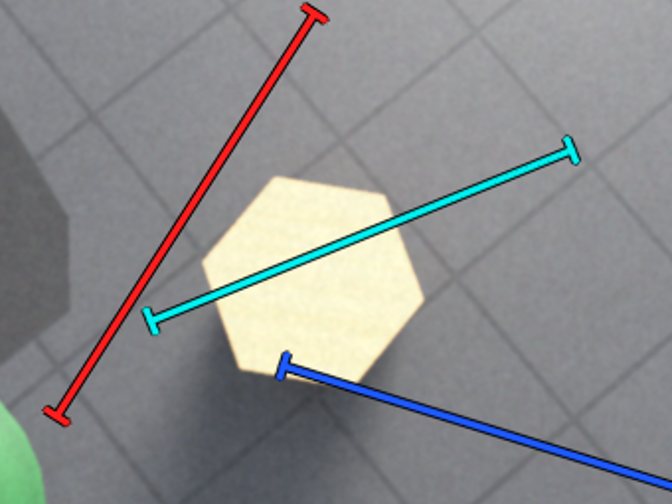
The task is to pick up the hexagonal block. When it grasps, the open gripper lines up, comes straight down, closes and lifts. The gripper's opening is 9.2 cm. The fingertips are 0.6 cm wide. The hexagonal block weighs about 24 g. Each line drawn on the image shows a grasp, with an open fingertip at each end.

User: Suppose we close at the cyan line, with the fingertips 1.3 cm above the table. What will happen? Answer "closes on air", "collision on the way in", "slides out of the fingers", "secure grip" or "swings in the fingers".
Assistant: secure grip
